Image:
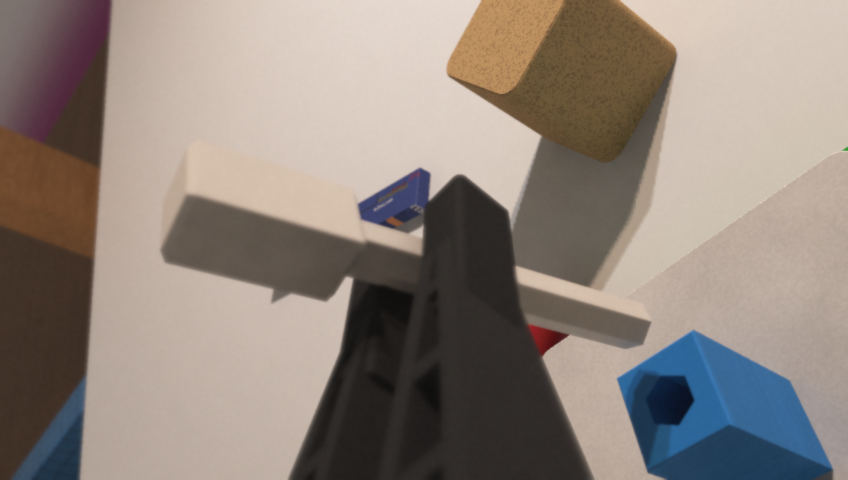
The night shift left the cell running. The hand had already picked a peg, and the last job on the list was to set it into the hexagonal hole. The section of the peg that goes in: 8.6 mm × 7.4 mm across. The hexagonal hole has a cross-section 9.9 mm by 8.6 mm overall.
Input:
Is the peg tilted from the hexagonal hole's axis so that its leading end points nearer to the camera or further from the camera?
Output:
Nearer

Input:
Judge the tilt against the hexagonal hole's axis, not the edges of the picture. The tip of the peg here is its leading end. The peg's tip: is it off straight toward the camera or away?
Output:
Toward, by 6°.

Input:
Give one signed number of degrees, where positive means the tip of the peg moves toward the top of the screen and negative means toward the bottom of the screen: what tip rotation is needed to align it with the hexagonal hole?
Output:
-8

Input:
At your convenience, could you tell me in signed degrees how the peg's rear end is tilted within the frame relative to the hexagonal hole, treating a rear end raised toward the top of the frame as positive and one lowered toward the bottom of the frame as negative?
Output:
-8°

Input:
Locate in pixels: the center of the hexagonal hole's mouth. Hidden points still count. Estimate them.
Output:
(669, 399)

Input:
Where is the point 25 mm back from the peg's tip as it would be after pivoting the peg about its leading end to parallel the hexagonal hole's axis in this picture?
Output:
(536, 278)

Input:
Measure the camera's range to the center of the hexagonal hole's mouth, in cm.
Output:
15.3 cm

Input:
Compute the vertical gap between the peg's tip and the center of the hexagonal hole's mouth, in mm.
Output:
6.9

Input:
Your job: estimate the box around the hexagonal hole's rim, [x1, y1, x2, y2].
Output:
[646, 375, 693, 425]

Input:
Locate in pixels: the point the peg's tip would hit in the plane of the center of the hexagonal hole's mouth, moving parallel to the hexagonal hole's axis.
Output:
(657, 338)

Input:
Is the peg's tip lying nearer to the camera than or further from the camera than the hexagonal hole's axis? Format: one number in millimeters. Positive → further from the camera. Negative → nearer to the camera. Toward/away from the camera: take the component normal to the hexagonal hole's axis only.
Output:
7.9

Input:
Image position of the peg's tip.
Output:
(633, 326)

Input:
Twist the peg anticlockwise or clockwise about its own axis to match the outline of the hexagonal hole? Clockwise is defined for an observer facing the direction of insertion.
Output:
Clockwise

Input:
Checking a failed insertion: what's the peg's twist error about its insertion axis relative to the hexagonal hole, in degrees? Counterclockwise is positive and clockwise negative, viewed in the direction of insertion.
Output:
7°

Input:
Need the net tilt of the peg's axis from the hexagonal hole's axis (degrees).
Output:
10
